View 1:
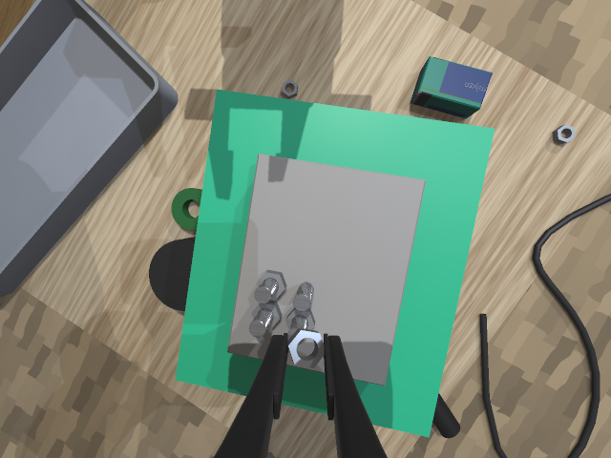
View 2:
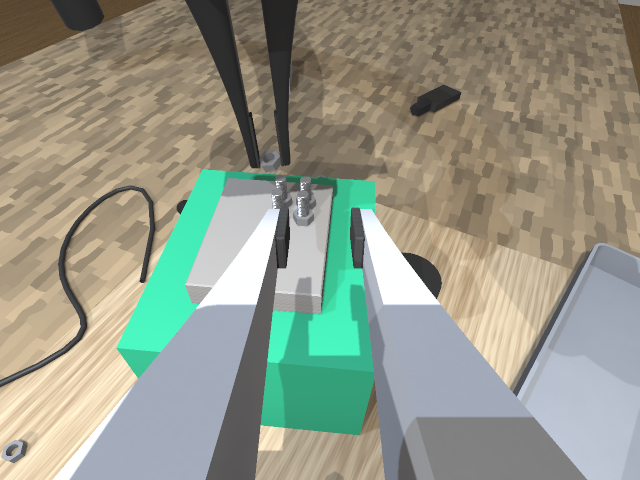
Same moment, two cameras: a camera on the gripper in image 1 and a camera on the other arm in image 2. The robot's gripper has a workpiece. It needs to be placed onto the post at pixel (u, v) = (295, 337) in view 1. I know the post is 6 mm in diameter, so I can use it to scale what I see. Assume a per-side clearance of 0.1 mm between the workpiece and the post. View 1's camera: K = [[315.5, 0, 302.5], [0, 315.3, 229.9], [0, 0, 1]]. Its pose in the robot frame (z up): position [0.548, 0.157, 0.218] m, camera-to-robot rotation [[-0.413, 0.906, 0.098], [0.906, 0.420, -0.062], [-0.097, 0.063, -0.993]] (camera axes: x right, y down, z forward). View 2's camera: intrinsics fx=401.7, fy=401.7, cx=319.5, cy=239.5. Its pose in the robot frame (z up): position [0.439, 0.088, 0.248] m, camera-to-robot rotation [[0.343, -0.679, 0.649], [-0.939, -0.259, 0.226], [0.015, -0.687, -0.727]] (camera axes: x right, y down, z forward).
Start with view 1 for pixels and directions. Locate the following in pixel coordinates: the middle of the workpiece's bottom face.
(304, 345)
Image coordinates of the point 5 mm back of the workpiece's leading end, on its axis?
(307, 349)
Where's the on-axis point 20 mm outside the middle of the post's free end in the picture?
(286, 366)
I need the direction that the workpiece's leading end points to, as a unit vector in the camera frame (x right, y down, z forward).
[-0.16, 0.16, 0.97]
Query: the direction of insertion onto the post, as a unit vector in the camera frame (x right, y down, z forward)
[0.10, -0.06, 0.99]
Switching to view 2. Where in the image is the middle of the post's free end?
(280, 177)
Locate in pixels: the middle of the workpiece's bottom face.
(272, 164)
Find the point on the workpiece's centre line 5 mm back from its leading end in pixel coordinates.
(268, 157)
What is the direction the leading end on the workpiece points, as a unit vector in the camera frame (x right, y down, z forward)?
[0.22, 0.48, 0.85]
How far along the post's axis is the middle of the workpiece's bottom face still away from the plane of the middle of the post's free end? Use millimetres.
9.9 mm
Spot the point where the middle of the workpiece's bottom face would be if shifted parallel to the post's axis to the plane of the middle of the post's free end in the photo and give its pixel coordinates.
(273, 180)
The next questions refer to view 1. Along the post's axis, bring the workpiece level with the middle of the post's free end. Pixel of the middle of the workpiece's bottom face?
(307, 332)
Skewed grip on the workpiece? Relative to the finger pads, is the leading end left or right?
Left
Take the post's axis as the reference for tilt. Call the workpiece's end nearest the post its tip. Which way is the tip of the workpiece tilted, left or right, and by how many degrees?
Left, 11 degrees
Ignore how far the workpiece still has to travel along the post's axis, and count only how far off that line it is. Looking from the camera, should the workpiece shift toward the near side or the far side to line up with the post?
Far side
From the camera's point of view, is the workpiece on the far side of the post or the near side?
The near side
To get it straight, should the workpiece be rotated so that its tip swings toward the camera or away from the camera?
Toward the camera
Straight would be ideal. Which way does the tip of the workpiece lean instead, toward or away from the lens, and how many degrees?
Away from the lens, 16°
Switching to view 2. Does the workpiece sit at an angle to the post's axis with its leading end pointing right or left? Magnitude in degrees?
Right, 15 degrees
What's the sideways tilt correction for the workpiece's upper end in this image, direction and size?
Right, 15°
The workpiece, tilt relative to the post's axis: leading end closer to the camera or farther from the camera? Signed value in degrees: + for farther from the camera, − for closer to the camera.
12
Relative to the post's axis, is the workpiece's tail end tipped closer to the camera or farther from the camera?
Closer
